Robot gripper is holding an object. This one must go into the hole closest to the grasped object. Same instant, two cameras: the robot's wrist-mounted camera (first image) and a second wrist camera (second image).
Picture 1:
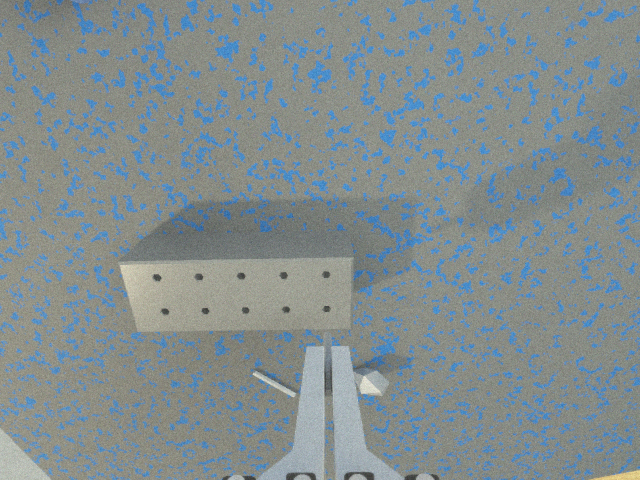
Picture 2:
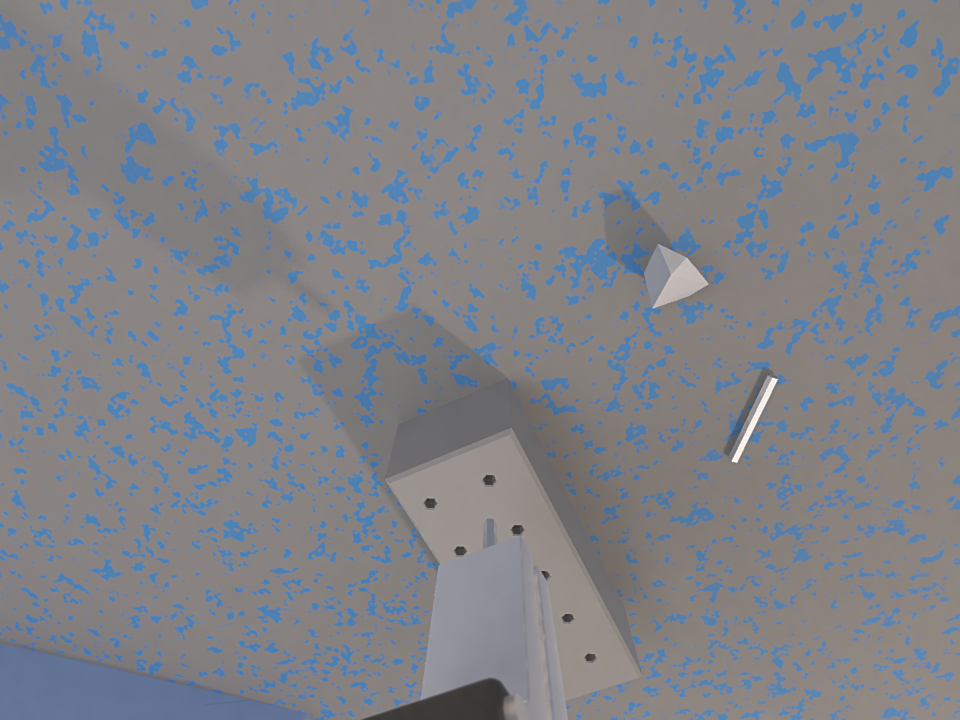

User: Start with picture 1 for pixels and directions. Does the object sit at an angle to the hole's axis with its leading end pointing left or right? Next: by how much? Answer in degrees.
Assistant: 0.0 degrees
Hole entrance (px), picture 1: (326, 309)
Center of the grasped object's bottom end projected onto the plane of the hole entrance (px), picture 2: (489, 480)
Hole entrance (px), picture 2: (489, 480)
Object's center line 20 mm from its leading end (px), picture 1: (328, 370)
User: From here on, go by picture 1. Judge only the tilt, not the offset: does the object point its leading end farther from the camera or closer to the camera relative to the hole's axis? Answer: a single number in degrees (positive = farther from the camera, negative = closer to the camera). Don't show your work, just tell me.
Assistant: 0.0
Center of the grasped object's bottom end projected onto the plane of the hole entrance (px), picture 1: (326, 309)
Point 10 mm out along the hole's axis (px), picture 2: (489, 504)
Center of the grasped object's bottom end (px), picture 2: (489, 522)
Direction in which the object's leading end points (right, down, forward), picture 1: [0.01, -0.41, 0.91]
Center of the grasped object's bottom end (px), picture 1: (327, 334)
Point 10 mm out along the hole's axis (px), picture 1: (327, 323)
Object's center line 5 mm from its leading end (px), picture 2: (490, 537)
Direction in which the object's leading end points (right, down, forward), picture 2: [0.01, -0.41, 0.91]
